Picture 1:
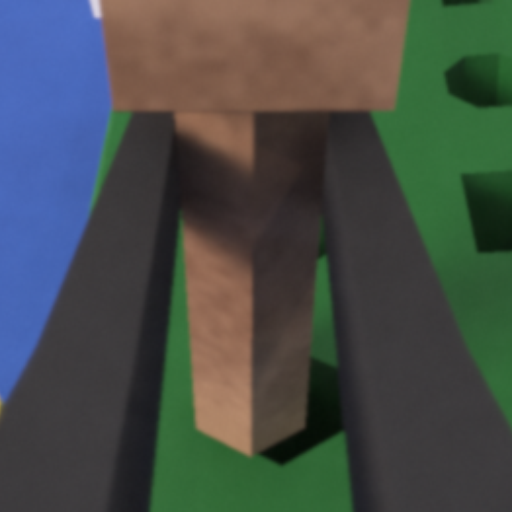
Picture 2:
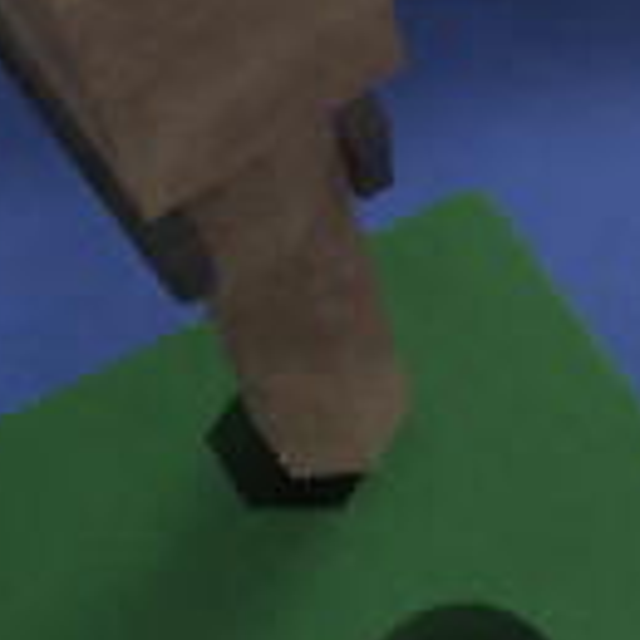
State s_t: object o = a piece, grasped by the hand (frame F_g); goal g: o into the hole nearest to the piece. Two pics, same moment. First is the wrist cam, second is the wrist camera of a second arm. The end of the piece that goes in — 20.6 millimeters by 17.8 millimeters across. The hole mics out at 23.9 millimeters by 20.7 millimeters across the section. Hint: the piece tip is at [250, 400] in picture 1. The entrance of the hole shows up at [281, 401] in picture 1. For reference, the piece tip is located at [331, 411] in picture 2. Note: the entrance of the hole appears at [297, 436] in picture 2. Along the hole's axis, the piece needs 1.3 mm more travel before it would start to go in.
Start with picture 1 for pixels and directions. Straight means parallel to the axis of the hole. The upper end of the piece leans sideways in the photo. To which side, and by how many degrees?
Right, 6°
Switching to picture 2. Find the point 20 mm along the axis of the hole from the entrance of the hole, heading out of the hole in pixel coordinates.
[286, 356]
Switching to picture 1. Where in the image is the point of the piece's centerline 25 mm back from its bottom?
[250, 309]
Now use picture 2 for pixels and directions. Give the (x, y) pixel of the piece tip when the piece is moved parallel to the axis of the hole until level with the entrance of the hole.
[331, 416]
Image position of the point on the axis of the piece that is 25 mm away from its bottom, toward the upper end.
[297, 314]
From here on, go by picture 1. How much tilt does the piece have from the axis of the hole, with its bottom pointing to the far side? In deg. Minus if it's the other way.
2
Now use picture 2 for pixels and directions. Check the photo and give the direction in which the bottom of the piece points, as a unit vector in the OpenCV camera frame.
[0.13, 0.43, 0.89]
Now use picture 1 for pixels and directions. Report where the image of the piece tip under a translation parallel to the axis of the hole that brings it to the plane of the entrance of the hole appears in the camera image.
[250, 404]
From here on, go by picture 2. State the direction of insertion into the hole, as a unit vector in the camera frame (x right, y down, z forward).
[0.02, 0.46, 0.89]
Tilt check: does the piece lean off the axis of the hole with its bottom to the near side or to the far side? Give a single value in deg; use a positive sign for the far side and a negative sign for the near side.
1
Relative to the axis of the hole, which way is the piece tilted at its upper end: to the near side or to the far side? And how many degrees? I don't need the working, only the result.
1 degree to the near side
